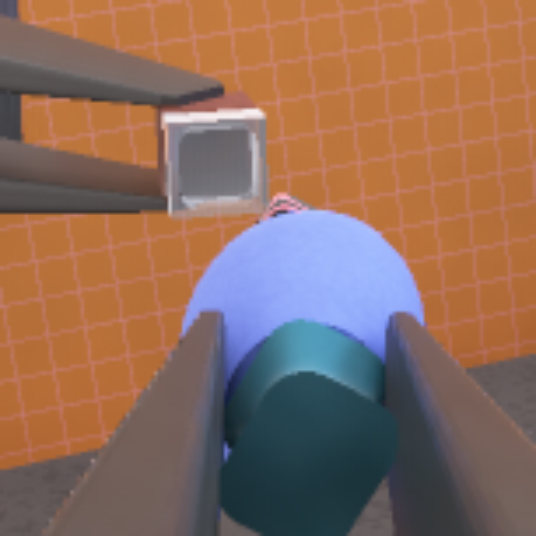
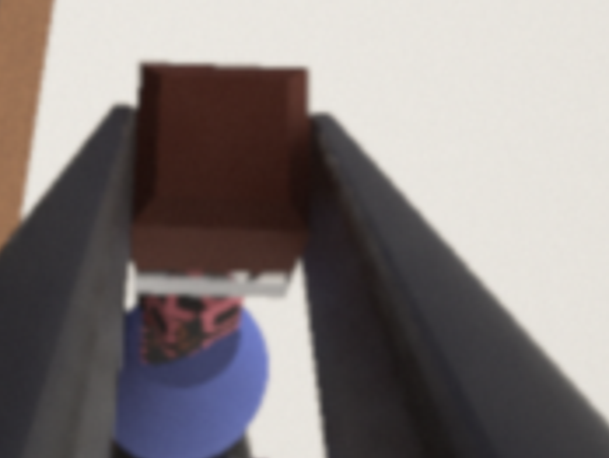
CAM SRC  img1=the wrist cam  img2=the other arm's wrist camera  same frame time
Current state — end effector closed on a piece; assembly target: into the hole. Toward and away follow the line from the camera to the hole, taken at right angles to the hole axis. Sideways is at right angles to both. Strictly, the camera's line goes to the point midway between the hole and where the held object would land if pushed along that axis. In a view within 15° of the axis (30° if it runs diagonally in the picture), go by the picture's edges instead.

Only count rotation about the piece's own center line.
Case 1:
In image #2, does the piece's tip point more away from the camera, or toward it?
toward

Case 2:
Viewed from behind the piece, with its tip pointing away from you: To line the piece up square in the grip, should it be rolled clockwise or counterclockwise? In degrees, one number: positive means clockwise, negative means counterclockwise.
-29
